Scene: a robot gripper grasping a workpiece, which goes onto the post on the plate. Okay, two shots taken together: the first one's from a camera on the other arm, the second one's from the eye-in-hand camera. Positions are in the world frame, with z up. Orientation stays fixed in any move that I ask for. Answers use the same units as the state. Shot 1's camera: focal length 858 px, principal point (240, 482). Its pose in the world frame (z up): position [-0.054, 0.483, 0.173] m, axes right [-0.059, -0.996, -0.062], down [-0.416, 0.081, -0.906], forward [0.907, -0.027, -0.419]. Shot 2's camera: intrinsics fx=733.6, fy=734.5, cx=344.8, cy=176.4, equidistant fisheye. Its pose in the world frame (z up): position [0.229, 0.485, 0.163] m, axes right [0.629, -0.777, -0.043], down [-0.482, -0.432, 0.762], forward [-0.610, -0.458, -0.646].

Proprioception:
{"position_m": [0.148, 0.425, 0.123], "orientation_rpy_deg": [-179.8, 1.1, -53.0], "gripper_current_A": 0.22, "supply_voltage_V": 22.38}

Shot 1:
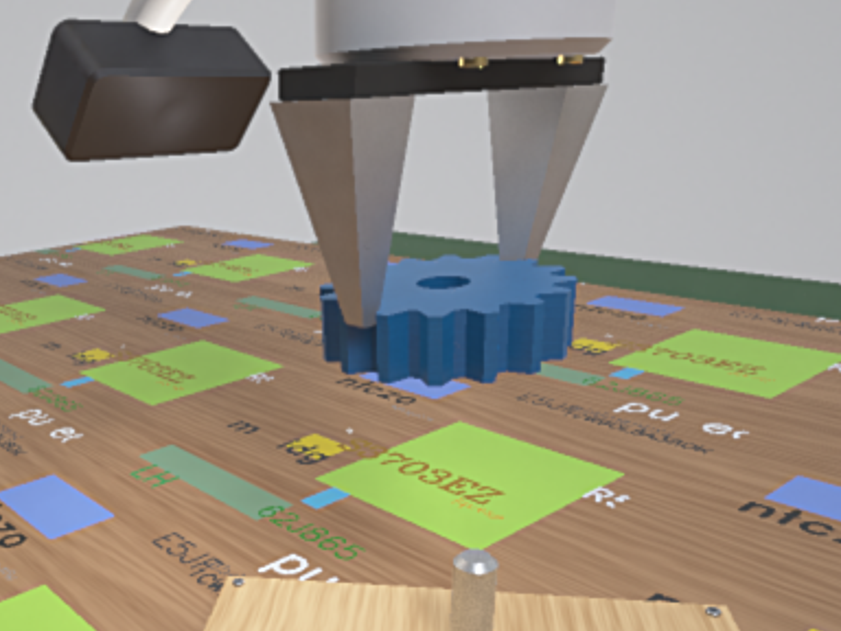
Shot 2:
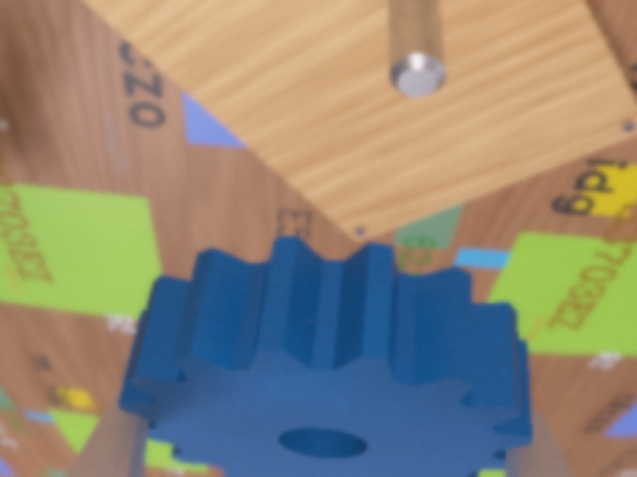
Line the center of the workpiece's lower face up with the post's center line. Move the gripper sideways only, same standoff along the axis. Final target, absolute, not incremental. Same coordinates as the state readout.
[0.154, 0.411, 0.123]
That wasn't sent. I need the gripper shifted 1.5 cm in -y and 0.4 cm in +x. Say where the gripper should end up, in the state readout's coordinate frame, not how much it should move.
[0.152, 0.410, 0.123]
